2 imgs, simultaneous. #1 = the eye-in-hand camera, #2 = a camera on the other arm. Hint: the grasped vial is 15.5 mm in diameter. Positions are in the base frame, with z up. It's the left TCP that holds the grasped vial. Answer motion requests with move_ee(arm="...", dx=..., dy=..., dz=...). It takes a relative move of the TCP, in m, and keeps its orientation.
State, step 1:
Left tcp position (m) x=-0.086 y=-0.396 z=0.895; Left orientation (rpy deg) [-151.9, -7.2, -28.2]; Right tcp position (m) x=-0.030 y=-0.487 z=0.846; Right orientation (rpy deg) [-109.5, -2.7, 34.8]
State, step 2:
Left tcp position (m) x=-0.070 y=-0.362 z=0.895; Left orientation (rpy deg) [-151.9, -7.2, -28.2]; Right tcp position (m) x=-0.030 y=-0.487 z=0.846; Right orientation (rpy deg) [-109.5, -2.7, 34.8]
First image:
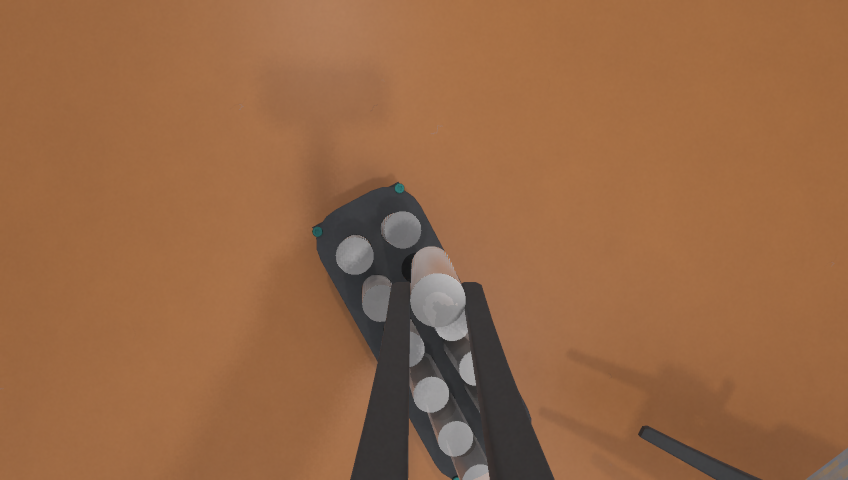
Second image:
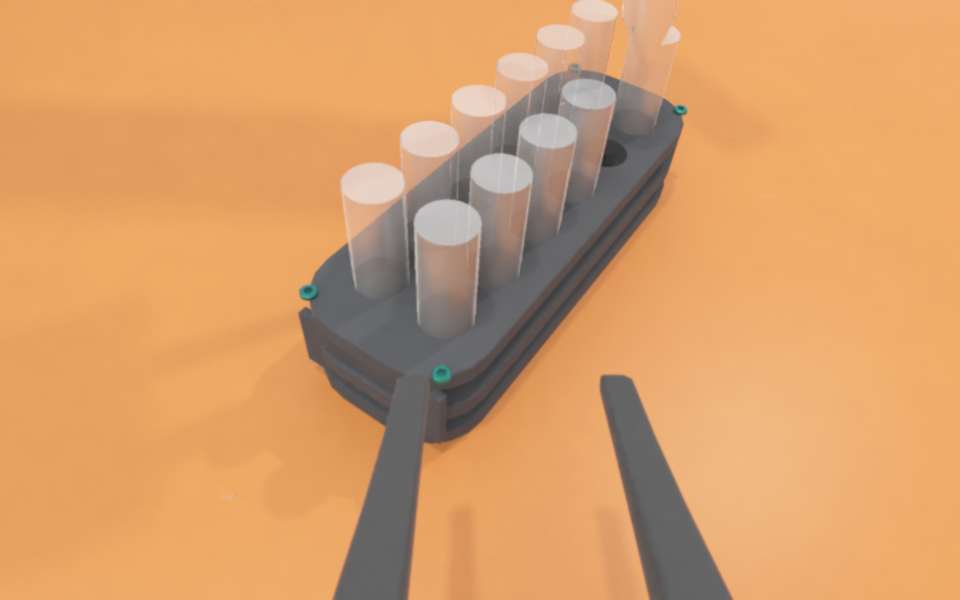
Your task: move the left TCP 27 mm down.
move_ee(arm="left", dx=0.000, dy=0.000, dz=-0.027)
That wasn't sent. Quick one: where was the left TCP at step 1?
x=-0.086 y=-0.396 z=0.895
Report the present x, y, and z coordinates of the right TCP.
x=-0.030 y=-0.487 z=0.846
